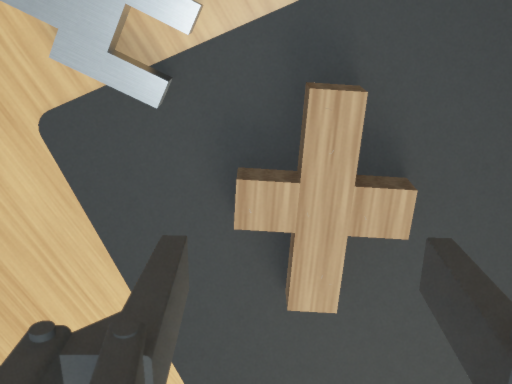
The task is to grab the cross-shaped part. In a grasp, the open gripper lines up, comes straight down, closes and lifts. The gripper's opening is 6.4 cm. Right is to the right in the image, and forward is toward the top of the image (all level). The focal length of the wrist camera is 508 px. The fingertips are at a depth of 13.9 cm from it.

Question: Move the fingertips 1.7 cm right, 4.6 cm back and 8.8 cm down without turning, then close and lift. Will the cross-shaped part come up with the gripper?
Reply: Yes.
